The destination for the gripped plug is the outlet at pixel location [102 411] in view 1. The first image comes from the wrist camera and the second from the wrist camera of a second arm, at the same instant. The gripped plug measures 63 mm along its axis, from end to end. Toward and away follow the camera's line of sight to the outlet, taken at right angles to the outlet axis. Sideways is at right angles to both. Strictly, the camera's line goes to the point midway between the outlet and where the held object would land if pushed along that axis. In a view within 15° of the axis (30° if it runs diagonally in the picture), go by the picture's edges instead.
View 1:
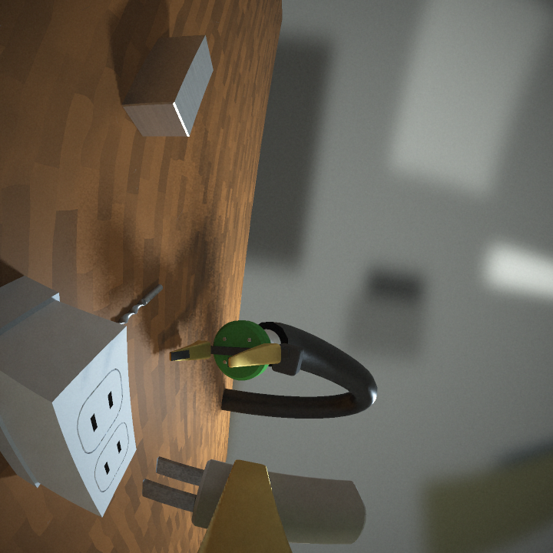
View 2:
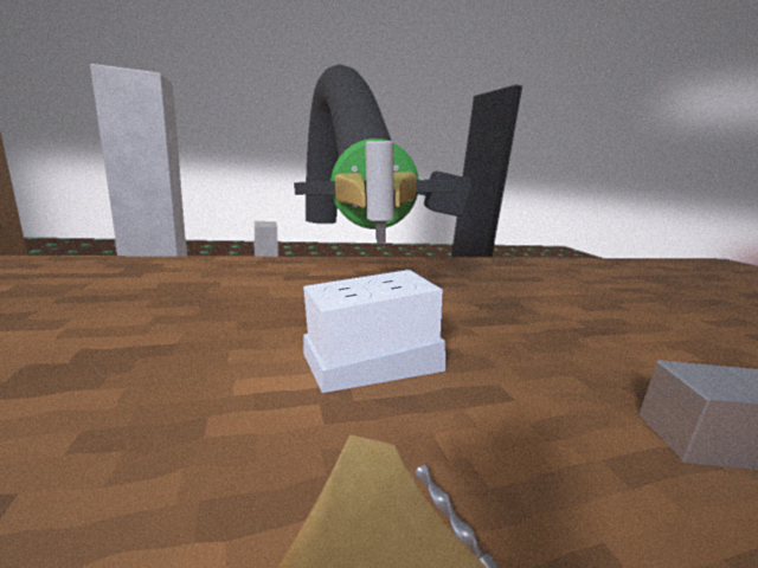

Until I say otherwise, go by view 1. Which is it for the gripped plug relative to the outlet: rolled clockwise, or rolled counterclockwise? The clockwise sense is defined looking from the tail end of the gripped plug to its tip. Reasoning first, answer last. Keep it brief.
Across its tip, its midline runs from [149, 482] to [150, 467]
Matched to the outlet, that would run from [150, 479] to [149, 470]
So it's rolled about 21° clockwise
Answer: clockwise

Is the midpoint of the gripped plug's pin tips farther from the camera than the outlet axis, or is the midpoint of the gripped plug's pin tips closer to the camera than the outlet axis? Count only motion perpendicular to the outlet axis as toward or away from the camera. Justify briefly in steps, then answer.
View 1: tip at [150, 475], outlet at [102, 411]
View 2: tip at [380, 241], outlet at [392, 284]
Let g be the gap along the axis, d the offset away from view 1's camera, and s the offset downward in view 1
s ≈ 14.7 mm
In view 1 it looks 19.1 mm out along the axis: 0.91 g + 0.41 d - 0.03 s = 19.1
In view 2 it looks 28.9 mm out along the axis: 0.94 g - 0.29 d + 0.19 s = 28.9
Solving: g = 25.2 mm, d = -8.3 mm
Answer: closer
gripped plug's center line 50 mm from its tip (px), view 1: [313, 509]
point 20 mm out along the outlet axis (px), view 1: [152, 430]
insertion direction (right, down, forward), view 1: [-0.97, -0.23, -0.02]
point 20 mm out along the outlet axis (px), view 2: [392, 255]
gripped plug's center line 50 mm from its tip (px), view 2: [379, 163]
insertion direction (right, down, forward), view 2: [0.01, 0.94, 0.35]
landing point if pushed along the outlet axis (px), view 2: [381, 277]
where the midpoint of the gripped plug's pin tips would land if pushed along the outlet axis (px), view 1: [79, 444]

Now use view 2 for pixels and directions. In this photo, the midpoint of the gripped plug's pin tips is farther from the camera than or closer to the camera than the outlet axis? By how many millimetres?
farther, 15.3 mm

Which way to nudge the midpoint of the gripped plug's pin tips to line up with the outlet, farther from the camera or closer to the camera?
closer

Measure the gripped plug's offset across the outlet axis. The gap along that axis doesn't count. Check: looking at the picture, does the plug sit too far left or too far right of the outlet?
Too far left

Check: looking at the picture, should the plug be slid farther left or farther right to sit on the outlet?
Farther right
